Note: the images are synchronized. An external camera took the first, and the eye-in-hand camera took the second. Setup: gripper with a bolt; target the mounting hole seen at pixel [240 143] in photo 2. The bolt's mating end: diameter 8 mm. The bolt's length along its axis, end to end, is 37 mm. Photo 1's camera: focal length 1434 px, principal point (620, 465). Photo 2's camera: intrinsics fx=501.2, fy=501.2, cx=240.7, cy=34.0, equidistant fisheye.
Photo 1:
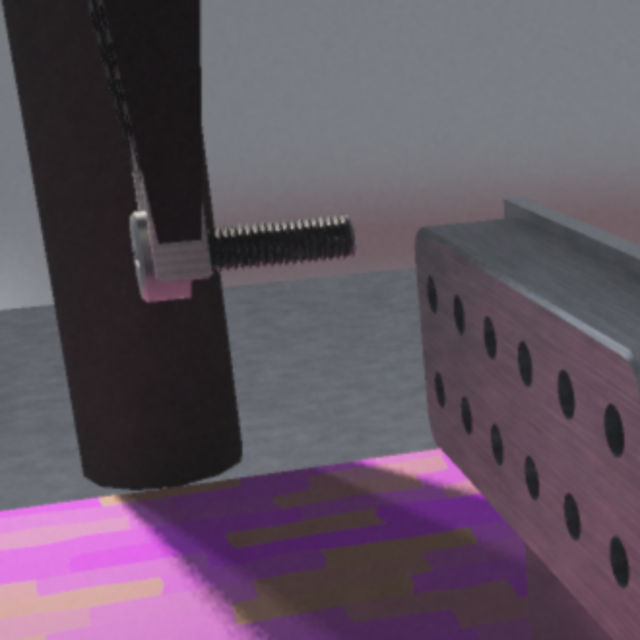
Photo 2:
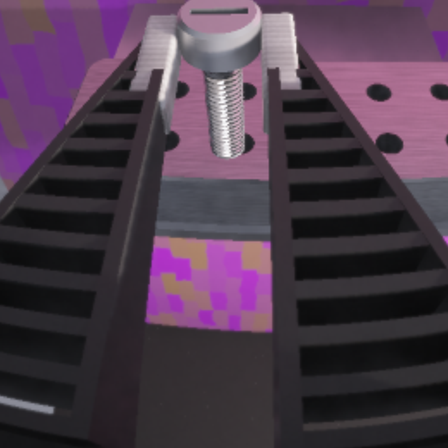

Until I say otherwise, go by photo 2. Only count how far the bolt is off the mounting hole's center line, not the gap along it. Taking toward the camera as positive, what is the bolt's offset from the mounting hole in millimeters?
28 mm
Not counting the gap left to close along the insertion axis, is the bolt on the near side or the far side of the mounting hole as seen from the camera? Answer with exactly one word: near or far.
near
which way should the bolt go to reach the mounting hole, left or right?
right
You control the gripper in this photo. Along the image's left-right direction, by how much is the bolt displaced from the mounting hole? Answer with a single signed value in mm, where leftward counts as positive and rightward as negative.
+3 mm
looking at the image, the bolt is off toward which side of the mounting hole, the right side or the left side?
the left side
